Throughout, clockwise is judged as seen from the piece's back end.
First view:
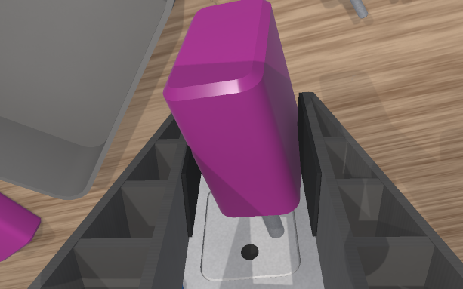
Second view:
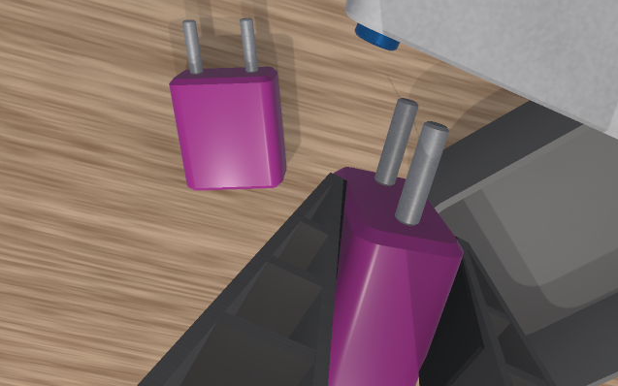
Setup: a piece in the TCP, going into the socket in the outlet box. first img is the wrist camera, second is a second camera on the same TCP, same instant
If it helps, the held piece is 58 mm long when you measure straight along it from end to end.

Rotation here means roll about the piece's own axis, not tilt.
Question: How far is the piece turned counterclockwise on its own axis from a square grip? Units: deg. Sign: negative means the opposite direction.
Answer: -6
